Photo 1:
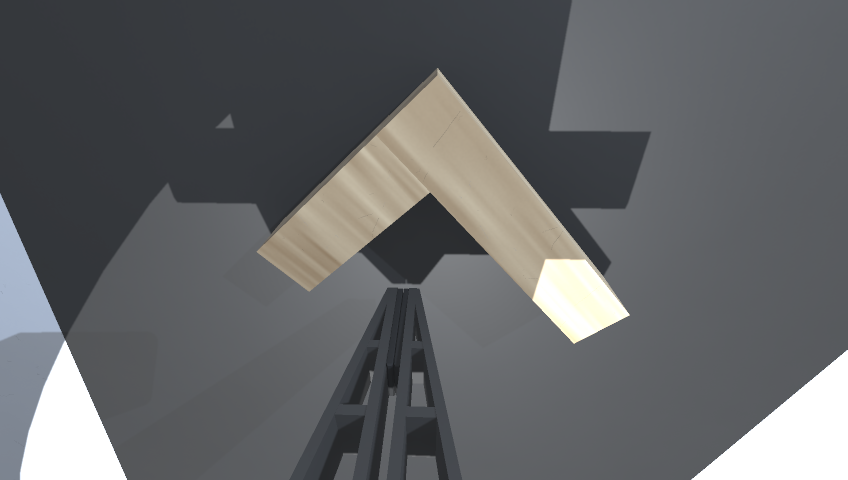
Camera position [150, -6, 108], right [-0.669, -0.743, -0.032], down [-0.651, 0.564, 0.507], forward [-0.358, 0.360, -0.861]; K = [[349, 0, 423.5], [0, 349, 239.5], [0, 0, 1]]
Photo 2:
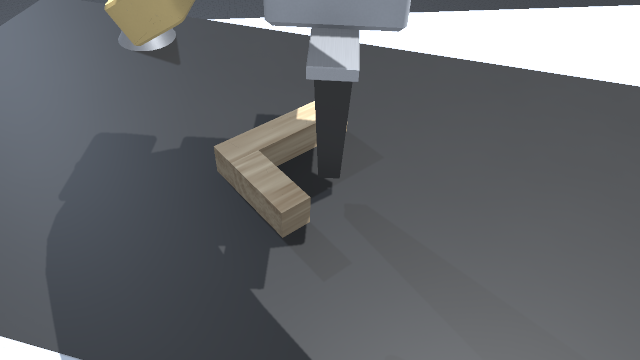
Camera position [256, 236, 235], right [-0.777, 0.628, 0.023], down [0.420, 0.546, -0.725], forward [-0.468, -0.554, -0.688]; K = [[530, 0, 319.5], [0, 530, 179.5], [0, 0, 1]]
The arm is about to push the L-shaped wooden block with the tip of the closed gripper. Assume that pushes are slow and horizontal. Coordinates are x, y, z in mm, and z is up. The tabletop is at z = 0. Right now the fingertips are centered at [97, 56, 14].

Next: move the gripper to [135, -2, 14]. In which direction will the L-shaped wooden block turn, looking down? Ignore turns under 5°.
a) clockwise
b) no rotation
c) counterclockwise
a
